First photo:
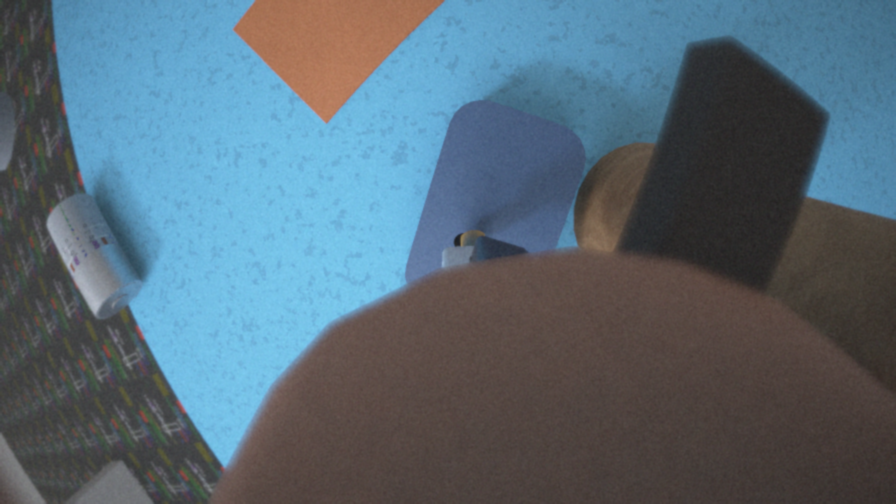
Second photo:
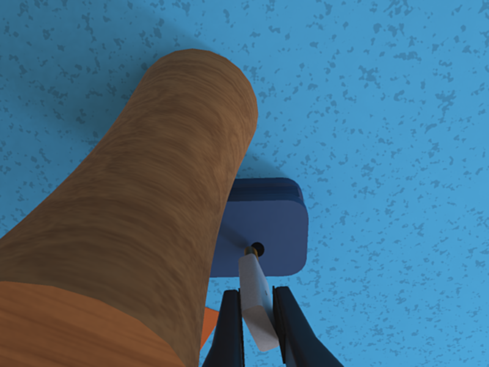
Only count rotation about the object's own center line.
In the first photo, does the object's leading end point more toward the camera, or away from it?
Away
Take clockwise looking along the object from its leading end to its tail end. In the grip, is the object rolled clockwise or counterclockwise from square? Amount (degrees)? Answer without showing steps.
Clockwise, 20 degrees
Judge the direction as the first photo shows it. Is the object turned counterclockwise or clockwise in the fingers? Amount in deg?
Counterclockwise, 20 degrees
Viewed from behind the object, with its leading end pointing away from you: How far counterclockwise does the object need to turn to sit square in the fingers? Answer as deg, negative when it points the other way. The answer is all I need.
-20
